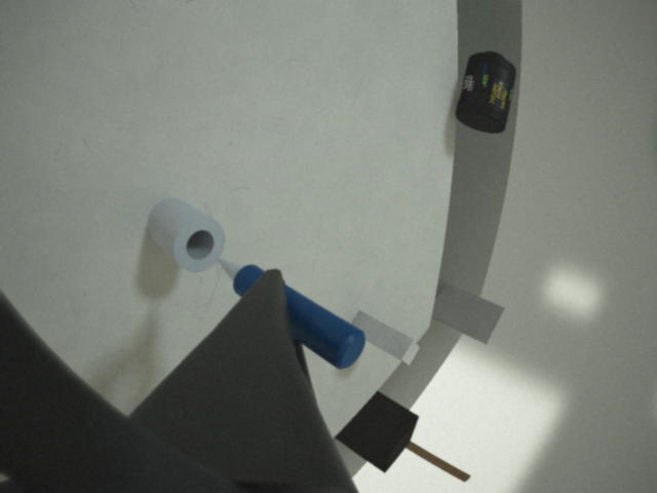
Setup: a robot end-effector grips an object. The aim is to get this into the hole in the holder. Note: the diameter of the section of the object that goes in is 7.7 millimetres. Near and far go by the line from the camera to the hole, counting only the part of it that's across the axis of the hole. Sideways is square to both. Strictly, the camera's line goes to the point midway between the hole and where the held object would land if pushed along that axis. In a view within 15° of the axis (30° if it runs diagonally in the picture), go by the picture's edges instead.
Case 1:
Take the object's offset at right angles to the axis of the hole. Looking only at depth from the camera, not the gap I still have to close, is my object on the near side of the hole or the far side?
It's on the far side.
